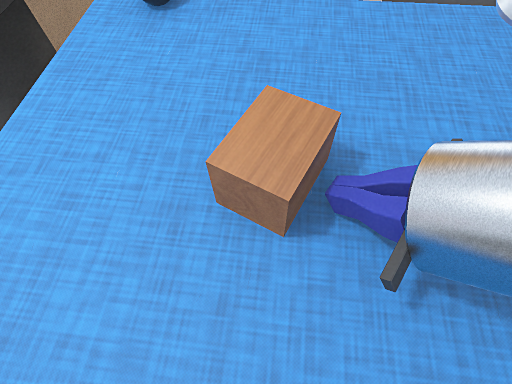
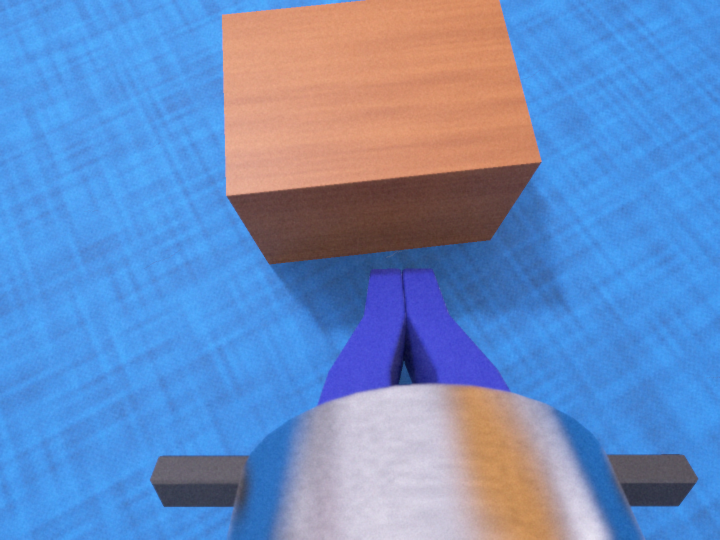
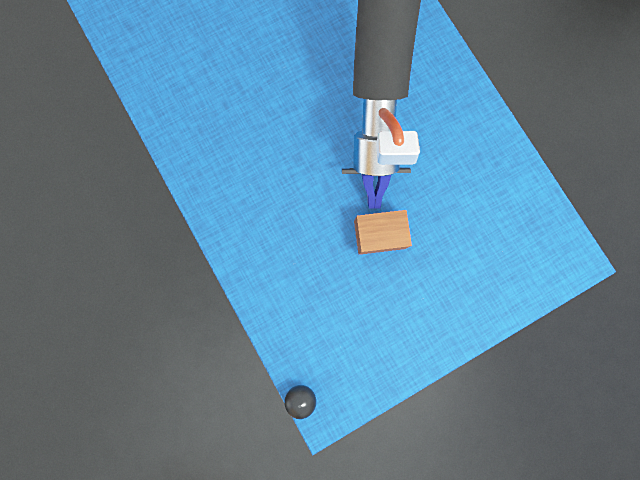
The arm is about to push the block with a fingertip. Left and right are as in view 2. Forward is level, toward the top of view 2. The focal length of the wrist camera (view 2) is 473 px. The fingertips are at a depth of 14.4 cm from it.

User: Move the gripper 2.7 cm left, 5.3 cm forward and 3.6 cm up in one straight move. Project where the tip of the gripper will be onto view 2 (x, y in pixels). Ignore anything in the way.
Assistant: (304, 66)

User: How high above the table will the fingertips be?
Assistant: 4.8 cm

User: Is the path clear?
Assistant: No.

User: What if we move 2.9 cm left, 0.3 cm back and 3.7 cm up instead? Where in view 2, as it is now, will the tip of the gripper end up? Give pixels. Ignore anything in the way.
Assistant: (284, 264)

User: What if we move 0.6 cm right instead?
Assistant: (421, 294)

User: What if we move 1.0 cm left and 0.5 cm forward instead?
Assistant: (368, 278)
